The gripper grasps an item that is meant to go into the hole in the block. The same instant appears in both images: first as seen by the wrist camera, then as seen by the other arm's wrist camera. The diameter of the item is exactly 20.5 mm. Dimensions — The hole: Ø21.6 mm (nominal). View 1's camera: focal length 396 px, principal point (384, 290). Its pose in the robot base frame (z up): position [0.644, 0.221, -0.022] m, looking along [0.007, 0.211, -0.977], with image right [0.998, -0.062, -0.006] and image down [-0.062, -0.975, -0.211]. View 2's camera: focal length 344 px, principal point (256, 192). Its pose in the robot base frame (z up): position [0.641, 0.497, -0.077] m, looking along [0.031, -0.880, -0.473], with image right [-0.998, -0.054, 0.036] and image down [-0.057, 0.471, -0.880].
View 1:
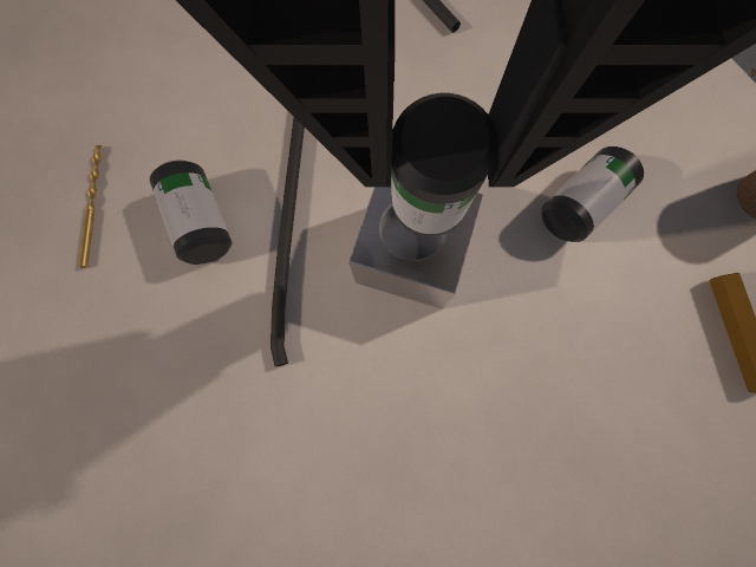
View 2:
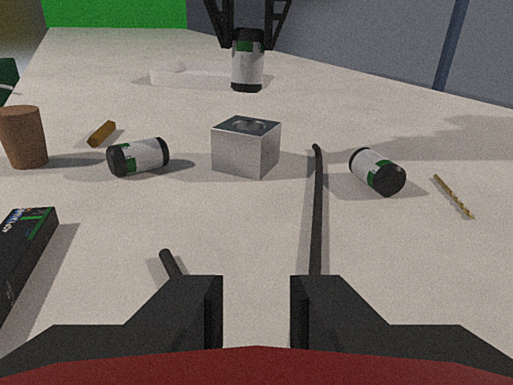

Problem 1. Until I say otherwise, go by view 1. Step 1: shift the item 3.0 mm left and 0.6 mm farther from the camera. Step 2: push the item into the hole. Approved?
Not yet. Swing the item's top 6° farther from the camera, pivoting on its leading end. Then make that move, and push it straight in.
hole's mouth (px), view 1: (413, 227)
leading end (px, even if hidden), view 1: (428, 203)
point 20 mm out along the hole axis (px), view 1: (418, 202)
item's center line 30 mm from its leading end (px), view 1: (441, 155)
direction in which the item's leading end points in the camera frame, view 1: [0.03, 0.11, 0.99]
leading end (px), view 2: (246, 91)
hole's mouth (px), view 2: (249, 124)
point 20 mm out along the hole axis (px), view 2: (249, 95)
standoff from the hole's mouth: 22.0 mm
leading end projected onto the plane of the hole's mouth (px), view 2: (245, 124)
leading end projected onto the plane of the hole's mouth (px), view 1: (422, 231)
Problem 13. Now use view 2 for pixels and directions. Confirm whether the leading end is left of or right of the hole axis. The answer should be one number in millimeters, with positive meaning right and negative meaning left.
-2.6
